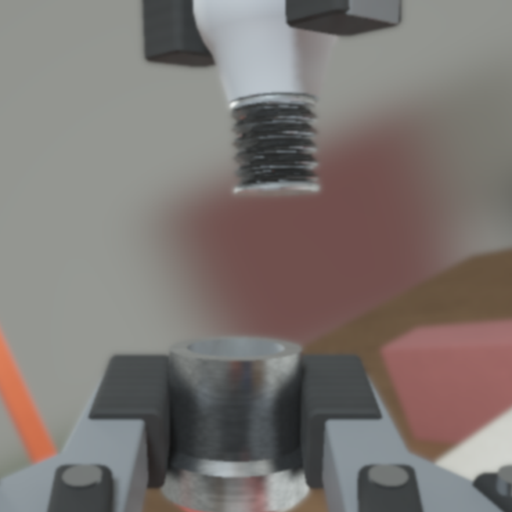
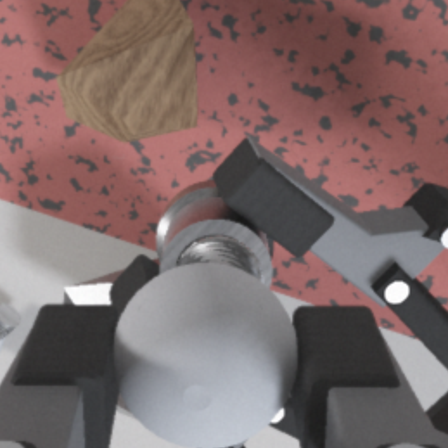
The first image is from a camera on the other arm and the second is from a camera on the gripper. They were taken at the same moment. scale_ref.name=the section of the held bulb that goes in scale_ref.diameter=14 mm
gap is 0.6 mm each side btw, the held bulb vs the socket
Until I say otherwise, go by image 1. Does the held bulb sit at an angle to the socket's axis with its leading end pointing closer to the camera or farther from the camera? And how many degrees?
3° closer

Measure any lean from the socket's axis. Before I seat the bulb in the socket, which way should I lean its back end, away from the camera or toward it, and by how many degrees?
Toward the camera, by 3 degrees.

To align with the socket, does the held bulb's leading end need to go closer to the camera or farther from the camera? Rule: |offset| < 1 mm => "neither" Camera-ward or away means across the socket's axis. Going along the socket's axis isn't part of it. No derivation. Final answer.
Closer

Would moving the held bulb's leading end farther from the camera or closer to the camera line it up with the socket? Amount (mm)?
5.3 mm closer

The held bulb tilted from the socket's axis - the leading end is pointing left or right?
Right

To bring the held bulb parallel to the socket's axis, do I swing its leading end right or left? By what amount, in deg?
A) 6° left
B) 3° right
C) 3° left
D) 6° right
C
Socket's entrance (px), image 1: (235, 347)
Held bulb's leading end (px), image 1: (277, 193)
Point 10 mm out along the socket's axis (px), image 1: (236, 283)
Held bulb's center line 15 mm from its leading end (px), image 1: (273, 95)
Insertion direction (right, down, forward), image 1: [-0.01, 0.99, 0.16]
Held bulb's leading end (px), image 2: (219, 276)
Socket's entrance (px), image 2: (216, 273)
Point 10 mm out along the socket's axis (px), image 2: (216, 293)
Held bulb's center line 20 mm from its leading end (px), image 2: (210, 327)
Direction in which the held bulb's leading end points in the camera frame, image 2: [0.09, -0.34, 0.94]
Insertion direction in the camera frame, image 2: [0.01, -0.34, 0.94]
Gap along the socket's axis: 23.6 mm
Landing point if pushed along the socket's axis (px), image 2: (218, 230)
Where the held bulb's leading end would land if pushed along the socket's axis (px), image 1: (274, 341)

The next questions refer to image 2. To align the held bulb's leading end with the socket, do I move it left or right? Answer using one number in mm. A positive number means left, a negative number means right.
+0.6
